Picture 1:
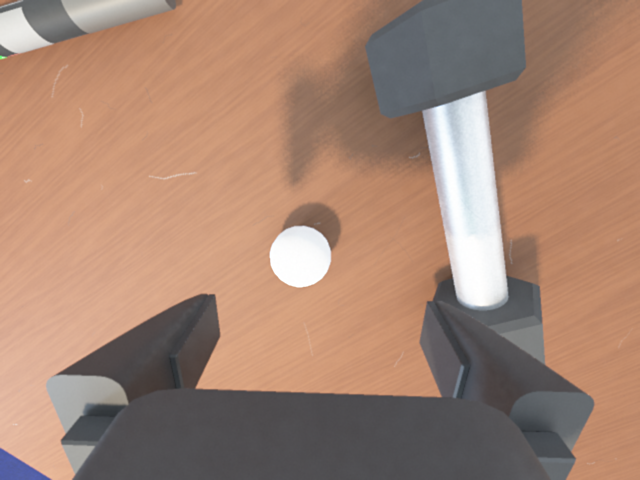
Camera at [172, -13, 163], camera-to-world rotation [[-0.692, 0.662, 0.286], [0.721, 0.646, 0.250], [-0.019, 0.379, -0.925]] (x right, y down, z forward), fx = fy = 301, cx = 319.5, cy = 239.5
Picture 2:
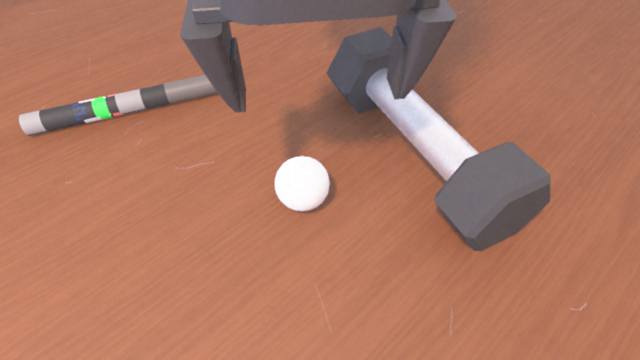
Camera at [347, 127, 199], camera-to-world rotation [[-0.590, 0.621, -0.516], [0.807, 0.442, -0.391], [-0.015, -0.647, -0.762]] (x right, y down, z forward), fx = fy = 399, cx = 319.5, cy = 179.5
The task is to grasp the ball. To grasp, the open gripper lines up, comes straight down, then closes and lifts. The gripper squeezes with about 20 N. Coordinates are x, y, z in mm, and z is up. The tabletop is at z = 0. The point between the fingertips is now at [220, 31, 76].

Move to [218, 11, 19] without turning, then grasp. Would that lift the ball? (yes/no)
no
